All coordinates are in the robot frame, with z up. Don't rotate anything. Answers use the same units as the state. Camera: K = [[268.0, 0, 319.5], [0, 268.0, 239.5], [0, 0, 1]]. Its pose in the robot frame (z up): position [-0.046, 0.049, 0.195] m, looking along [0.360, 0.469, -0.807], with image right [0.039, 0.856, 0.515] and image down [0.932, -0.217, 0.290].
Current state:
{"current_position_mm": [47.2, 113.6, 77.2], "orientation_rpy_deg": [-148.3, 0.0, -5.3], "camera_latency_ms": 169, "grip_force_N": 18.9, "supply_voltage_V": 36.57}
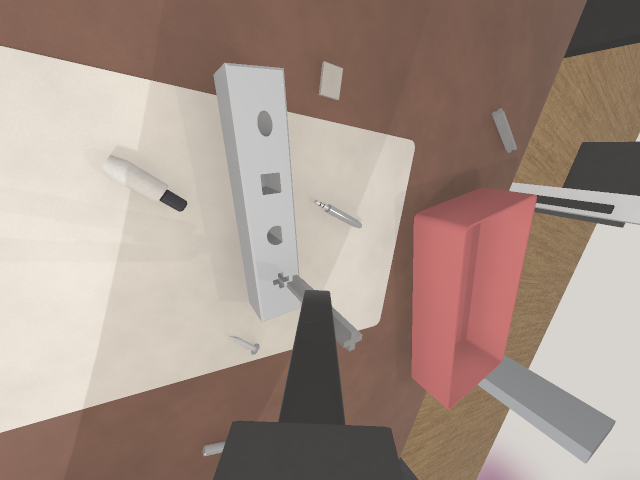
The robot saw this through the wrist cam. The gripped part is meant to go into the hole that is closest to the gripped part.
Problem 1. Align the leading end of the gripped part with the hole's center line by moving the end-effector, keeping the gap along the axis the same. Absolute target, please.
[49.3, 108.7, 77.2]

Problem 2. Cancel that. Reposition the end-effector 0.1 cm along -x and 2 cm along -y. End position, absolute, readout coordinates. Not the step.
[46.2, 93.6, 77.2]
